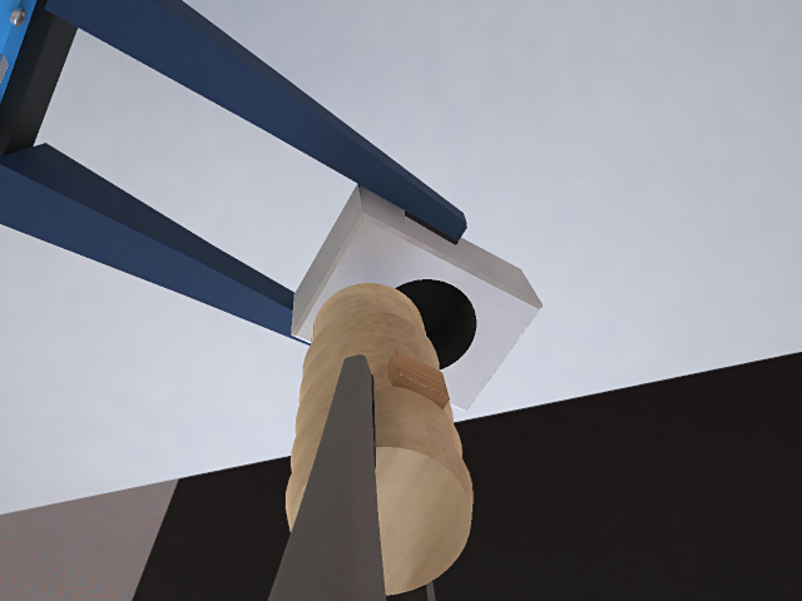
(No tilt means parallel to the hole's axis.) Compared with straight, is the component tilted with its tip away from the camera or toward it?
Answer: It's tilted with its tip away from the camera.
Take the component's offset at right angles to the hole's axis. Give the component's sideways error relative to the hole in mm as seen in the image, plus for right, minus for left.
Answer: -15 mm
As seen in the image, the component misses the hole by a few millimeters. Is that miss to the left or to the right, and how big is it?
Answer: To the left, 15 mm
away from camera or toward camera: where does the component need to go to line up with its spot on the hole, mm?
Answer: away from camera, 9 mm
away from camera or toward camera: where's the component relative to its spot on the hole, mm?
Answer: toward camera, 9 mm
